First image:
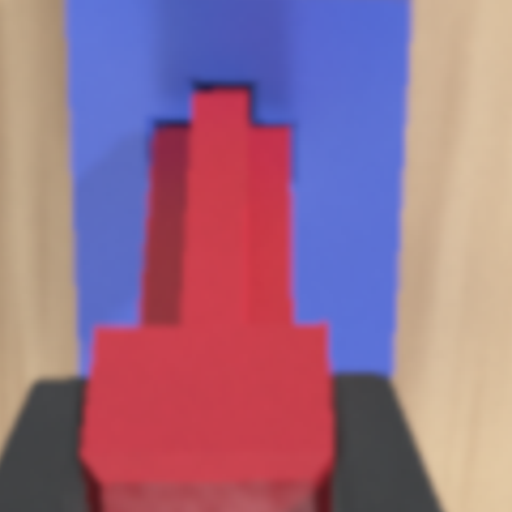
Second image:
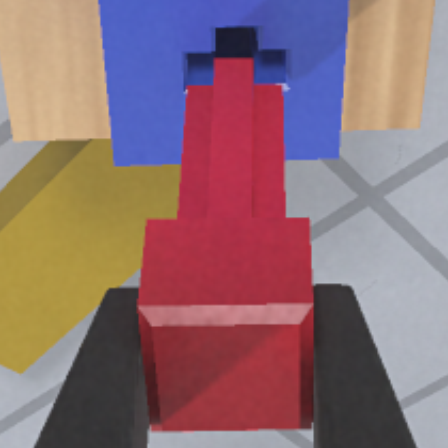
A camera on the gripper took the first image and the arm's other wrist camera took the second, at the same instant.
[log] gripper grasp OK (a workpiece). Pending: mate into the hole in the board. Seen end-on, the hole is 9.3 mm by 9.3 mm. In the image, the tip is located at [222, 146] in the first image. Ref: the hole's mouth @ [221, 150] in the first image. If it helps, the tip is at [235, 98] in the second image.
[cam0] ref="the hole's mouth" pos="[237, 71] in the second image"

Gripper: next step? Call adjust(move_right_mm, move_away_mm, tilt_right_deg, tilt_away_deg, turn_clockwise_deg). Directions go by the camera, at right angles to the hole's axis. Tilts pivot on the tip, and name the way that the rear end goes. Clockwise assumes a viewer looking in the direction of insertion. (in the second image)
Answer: adjust(0.4, -1.3, 4, 8, 1)
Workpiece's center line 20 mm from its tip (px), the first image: [217, 328]
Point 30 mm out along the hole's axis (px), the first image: [173, 379]
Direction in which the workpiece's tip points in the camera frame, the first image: [-0.03, -0.68, 0.74]
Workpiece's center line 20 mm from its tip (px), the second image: [232, 223]
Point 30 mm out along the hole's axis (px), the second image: [259, 300]
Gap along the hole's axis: 2.4 mm
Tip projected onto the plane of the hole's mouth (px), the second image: [234, 82]
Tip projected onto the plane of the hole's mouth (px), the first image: [225, 132]

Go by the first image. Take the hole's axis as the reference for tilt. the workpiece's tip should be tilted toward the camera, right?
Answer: no
